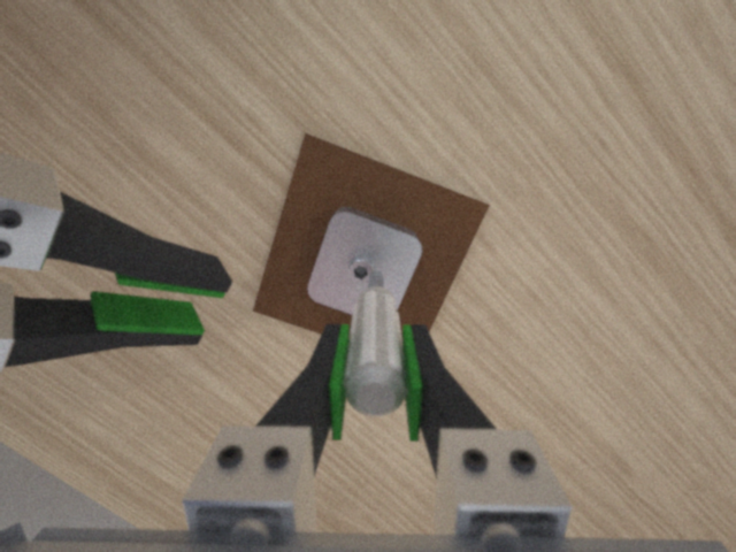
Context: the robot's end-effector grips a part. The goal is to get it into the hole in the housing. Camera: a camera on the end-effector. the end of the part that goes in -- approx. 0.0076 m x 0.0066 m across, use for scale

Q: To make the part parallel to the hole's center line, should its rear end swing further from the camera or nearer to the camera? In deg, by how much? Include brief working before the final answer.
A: If it were straight, the part would be seen about 19° from end-on
It's seen about 19° from end-on
Its rear end leans 19 - 19 = 0°
So: 0 degrees
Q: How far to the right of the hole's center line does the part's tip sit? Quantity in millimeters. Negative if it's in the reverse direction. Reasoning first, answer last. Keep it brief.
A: Leading end at (376, 276), hole at (360, 272)
Gap along the axis ≈ 6.7 mm
Pushed straight in, it lands at (376, 272)
Its miss has a component of 15.5 px to the right
Scale that way ≈ 1.92 px/mm
Offset = 15.5 / 1.92 = 8.1 mm
So: 8.1
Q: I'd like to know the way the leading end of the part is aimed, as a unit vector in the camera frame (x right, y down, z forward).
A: [0.02, -0.32, 0.95]
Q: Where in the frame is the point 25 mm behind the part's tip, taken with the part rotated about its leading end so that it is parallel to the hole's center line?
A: (376, 295)
